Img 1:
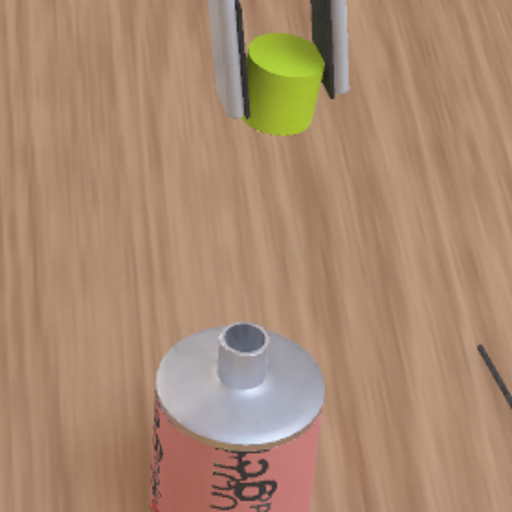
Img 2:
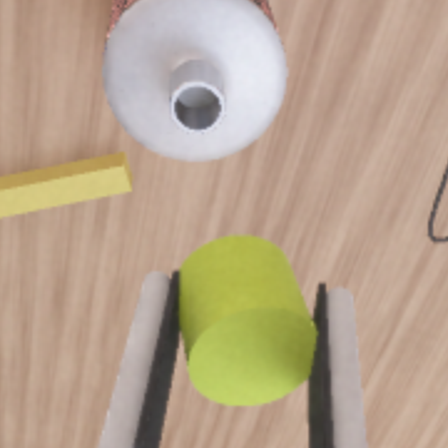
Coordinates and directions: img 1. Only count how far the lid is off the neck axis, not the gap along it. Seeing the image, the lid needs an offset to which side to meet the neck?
The left
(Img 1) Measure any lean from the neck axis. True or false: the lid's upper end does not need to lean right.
true
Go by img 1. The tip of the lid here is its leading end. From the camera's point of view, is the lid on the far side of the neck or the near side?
The far side
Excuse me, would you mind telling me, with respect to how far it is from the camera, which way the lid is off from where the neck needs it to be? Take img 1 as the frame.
Too far from the camera
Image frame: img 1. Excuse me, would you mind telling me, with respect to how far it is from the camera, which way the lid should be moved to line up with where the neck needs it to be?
Nearer the camera
